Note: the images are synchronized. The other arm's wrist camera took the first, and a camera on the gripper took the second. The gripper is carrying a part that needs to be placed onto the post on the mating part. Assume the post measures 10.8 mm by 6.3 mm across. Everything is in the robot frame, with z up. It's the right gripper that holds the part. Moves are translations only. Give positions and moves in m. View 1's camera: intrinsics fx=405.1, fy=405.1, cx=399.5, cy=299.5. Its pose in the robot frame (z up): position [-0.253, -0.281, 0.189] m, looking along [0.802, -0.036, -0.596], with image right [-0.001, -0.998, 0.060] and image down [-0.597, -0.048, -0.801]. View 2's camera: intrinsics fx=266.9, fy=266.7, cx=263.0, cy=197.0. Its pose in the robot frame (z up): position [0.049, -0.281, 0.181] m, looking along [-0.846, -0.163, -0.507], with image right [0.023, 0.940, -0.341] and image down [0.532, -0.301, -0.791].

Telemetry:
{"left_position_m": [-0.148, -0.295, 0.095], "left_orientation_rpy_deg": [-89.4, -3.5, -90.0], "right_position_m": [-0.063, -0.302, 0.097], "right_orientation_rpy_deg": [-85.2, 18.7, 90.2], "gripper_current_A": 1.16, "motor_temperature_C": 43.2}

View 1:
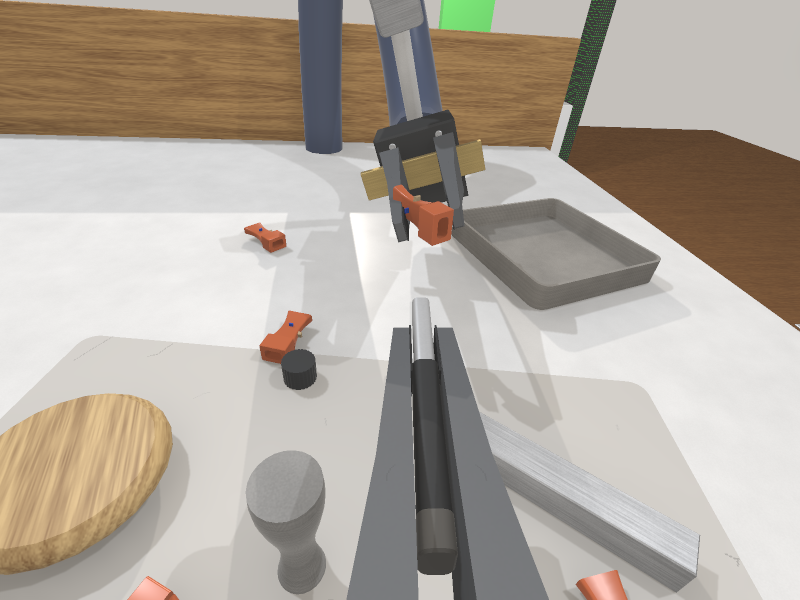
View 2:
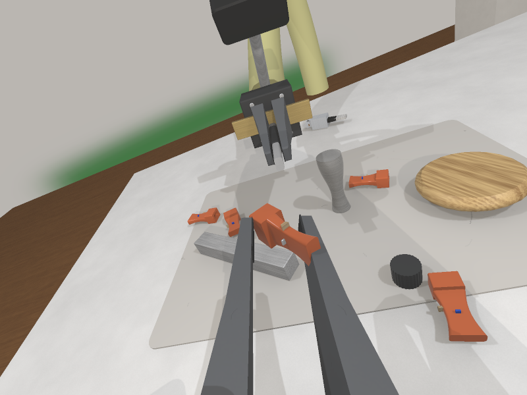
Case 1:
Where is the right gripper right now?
[-0.063, -0.302, 0.097]
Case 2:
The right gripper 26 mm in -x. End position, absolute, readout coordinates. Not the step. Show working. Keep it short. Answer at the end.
Now at [-0.063, -0.302, 0.097]
Move by [-0.026, 0.000, 0.000]
x: -0.063 - 0.026 = -0.089
y: -0.302 + 0.000 = -0.302
z: 0.097 + 0.000 = 0.097
=> [-0.089, -0.302, 0.097]
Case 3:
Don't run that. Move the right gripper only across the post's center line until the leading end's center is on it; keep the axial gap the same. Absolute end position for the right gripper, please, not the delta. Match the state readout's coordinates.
[-0.063, -0.288, 0.096]
